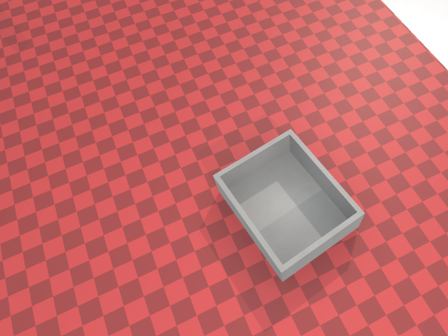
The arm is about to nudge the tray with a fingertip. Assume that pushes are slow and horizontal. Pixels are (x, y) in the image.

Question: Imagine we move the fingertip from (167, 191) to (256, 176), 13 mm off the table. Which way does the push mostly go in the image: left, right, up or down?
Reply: right

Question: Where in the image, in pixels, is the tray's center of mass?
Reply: (286, 203)

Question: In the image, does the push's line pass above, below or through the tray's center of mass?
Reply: Above it

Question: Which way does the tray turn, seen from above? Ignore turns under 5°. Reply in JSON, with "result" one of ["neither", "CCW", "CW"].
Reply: {"result": "CW"}
